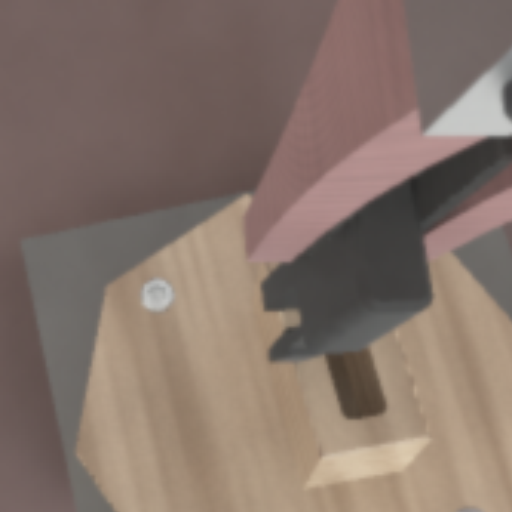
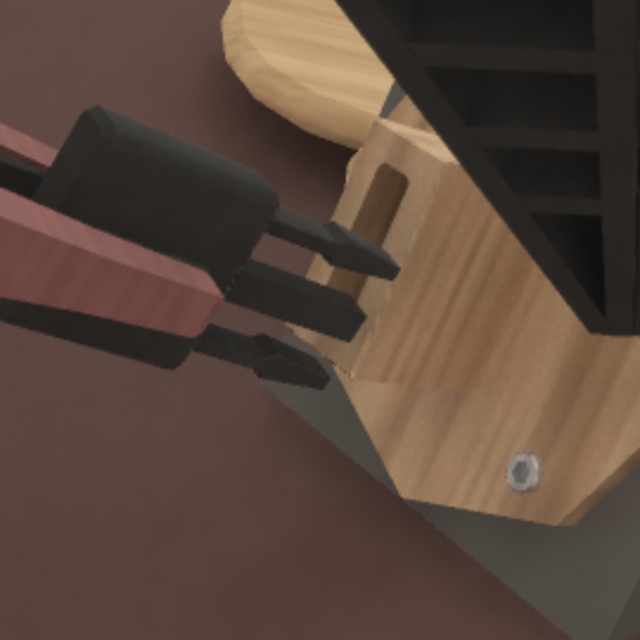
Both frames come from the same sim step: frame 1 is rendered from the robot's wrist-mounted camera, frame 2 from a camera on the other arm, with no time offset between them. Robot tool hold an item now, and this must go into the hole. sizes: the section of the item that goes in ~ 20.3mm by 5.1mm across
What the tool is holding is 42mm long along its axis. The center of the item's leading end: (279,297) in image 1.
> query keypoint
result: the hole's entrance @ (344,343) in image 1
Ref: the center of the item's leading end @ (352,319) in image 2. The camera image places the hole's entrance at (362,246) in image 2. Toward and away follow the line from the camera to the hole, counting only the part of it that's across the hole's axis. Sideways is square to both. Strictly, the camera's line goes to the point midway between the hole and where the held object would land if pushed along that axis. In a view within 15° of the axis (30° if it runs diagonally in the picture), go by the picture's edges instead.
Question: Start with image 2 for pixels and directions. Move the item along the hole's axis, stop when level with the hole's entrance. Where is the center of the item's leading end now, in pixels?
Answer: (376,323)

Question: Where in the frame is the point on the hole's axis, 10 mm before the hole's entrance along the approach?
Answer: (303,233)

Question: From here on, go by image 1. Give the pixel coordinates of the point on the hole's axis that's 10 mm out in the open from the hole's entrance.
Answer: (354,322)

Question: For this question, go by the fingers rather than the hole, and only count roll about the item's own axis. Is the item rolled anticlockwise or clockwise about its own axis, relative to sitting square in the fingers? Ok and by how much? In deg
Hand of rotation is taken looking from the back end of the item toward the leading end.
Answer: anticlockwise, 1°

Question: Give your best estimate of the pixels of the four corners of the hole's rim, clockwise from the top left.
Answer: (301,276), (345,268), (389,413), (344,421)

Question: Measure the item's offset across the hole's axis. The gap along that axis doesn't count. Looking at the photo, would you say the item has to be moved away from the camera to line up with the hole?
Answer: No

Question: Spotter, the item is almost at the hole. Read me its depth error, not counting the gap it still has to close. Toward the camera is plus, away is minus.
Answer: -1.7 mm

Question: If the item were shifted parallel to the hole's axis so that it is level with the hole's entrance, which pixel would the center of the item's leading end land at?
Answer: (276,306)

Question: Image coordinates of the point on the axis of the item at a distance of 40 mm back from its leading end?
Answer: (378,207)

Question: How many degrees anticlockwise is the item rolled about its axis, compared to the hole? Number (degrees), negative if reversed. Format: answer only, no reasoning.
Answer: -7

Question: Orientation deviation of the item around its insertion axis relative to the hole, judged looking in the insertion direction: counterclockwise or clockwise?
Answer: clockwise

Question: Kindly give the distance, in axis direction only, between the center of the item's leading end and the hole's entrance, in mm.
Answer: 4.0 mm

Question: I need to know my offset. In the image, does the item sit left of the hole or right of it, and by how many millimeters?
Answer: Left of it, 10.2 mm
